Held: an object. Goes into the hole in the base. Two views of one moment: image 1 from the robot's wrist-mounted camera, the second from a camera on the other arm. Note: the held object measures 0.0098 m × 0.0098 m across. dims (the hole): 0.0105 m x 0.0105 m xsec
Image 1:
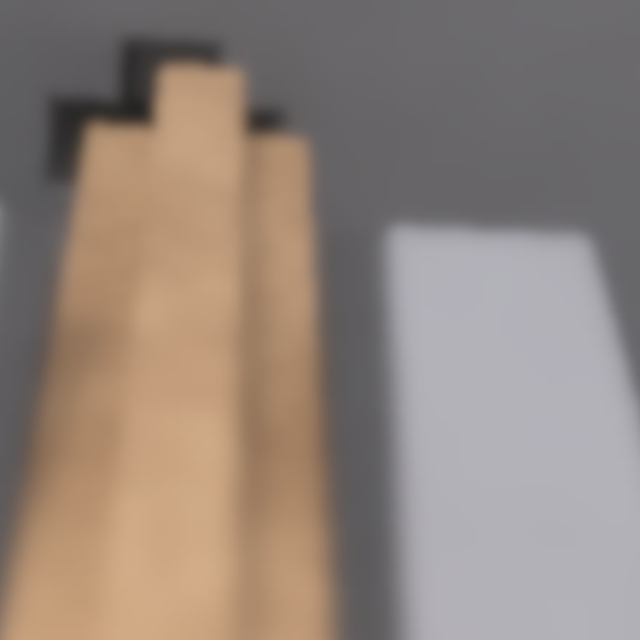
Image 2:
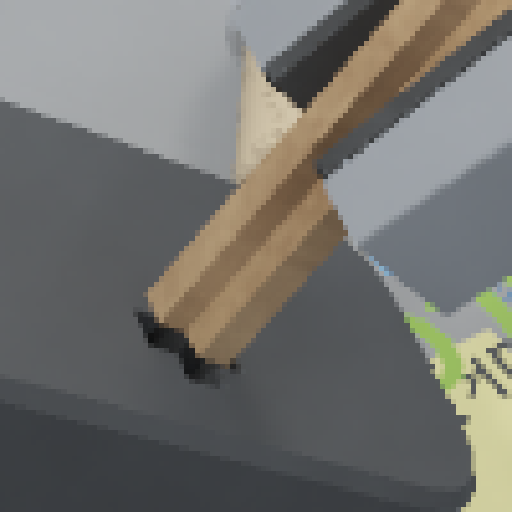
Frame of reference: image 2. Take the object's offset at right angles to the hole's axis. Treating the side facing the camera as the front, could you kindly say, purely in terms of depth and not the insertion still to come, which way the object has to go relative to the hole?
Toward the front

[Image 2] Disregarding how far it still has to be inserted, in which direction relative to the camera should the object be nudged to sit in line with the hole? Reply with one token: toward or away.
toward

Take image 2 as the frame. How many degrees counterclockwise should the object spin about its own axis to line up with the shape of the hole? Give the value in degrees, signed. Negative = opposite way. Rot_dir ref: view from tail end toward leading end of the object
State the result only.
0

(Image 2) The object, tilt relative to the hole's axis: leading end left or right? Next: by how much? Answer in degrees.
0 degrees

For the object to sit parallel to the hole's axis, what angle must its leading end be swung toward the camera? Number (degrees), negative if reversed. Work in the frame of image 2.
0

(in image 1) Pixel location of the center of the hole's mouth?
[165, 150]

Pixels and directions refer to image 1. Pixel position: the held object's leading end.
[195, 169]

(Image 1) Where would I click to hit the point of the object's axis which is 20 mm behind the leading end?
[183, 366]

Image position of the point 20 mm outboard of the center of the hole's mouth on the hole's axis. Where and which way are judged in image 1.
[147, 338]

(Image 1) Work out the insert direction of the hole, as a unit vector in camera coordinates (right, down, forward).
[0.01, -0.22, 0.98]

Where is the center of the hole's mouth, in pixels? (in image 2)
[189, 340]

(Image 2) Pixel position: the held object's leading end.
[194, 321]

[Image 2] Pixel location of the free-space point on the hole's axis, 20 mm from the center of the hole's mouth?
[329, 181]

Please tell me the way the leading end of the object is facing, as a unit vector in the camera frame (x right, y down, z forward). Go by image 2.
[-0.60, 0.61, 0.52]

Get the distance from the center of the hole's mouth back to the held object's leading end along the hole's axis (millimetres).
1.1

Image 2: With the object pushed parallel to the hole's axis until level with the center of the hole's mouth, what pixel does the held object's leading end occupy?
[187, 330]

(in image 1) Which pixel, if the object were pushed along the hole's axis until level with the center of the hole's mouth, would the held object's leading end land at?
[196, 160]

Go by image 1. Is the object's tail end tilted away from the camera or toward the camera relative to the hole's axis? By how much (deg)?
0 degrees
